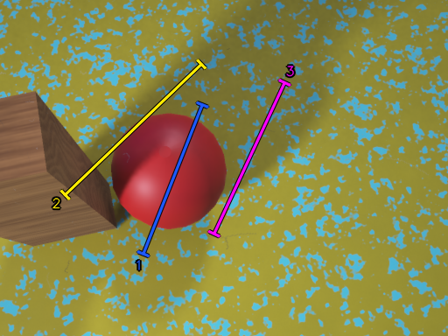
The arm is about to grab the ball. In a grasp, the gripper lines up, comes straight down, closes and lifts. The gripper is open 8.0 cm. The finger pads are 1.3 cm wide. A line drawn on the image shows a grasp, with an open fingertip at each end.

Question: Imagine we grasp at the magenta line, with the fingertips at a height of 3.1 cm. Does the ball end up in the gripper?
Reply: No.
